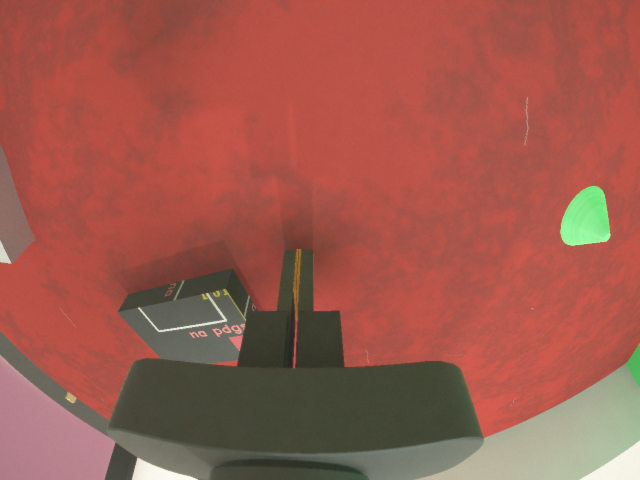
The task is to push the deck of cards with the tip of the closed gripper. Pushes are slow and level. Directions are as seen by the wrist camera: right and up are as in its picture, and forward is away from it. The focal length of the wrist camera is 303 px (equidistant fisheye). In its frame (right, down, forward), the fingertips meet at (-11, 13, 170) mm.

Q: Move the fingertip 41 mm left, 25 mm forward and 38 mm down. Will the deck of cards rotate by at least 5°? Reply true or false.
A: true
